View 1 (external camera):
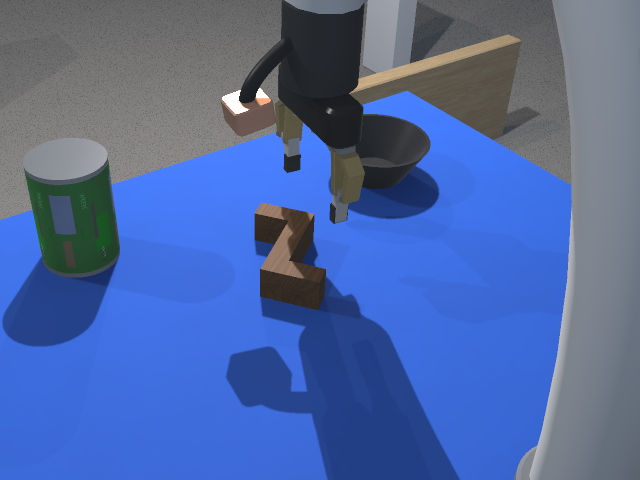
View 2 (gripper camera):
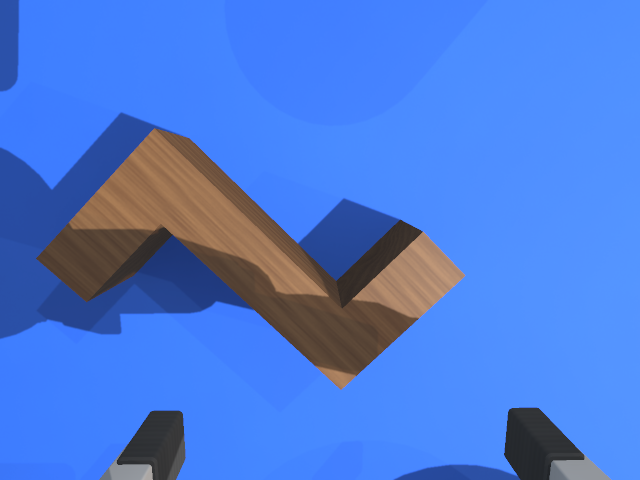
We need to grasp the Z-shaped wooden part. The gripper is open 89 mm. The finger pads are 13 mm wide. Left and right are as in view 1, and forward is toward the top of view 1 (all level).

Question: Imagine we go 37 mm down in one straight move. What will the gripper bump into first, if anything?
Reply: Nothing
